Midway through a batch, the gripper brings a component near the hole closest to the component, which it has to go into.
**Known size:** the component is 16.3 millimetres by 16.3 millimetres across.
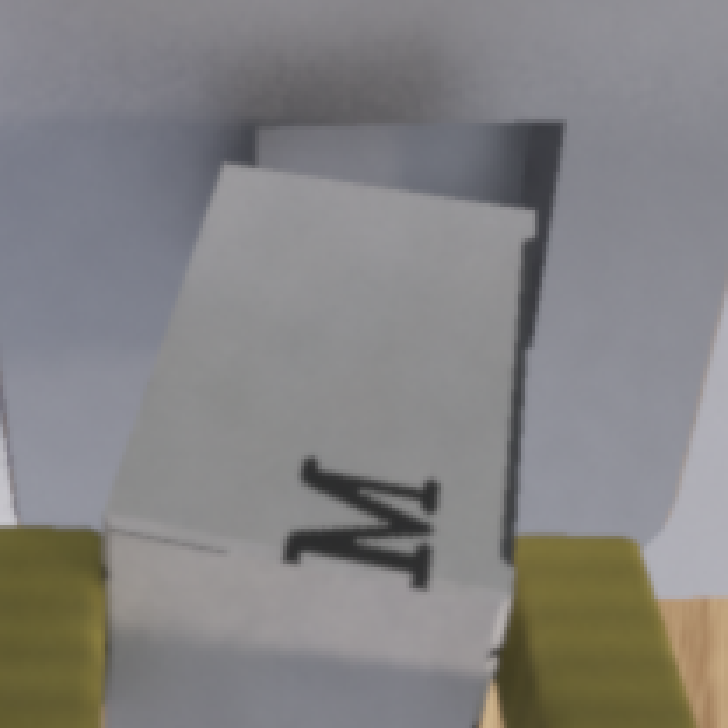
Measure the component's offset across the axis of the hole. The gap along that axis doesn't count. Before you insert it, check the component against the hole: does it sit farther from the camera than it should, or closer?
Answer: Closer
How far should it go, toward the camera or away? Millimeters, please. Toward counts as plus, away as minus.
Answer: -2.2 mm
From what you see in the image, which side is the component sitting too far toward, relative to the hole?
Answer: The left
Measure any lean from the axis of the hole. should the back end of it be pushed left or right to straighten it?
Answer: right
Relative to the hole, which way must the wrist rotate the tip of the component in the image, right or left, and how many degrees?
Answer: Left, 12.8 degrees
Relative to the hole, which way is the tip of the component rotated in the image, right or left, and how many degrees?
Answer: Right, 12.8 degrees
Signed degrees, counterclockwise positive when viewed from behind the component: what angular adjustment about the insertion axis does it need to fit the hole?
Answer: +2.8
